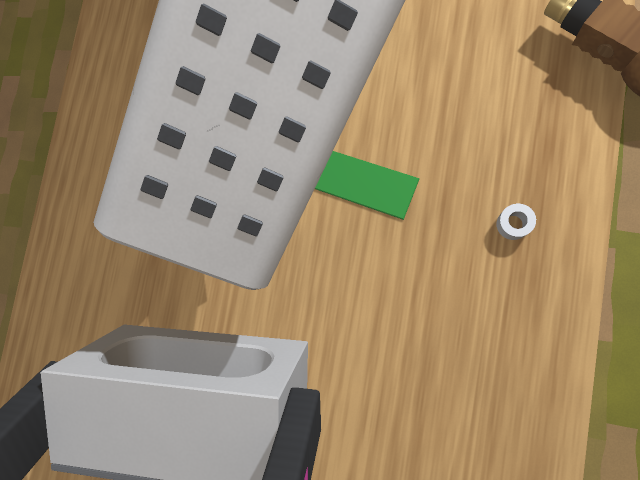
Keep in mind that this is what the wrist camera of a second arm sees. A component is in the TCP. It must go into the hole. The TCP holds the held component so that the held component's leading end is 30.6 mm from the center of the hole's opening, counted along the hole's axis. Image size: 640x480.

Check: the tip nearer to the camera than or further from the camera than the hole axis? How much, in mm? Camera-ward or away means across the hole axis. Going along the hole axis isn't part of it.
7.6 mm nearer

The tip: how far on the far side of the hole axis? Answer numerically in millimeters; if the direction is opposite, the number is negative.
-7.6

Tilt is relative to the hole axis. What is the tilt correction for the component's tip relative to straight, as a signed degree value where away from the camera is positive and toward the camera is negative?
-17.7°

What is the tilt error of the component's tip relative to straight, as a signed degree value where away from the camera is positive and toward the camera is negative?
+17.7°

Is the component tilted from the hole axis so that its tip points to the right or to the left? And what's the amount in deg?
19.8° left

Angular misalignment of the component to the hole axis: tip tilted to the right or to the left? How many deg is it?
19.8° left

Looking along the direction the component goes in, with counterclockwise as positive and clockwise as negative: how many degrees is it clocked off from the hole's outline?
18.1°

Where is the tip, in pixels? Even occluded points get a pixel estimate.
(186, 254)

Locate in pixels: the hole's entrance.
(187, 354)

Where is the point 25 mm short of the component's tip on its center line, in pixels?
(220, 166)

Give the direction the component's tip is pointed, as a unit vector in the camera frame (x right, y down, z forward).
[-0.44, 0.84, 0.33]

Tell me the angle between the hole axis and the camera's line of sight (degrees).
66.0

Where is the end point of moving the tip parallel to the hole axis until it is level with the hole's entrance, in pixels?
(190, 365)
